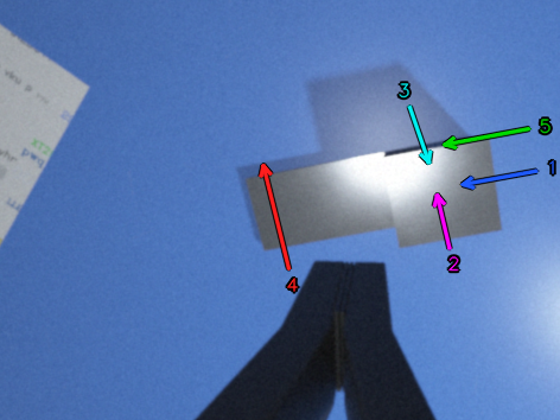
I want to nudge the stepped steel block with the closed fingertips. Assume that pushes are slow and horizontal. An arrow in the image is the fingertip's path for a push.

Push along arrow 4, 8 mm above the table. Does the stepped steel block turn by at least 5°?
Yes.
